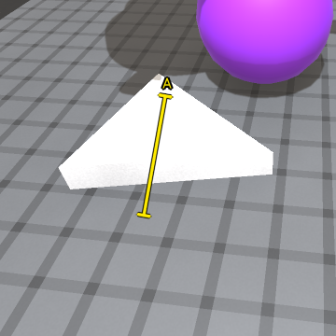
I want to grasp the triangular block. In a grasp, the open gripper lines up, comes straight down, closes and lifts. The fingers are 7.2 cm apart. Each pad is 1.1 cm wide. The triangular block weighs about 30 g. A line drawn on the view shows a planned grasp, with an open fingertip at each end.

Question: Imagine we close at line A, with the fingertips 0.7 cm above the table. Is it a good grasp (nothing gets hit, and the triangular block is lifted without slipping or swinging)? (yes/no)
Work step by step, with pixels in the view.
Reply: Open fingertips: [165, 96] and [143, 215]
Way in: a finger hits the triangular block at [154, 86].
Answer: no
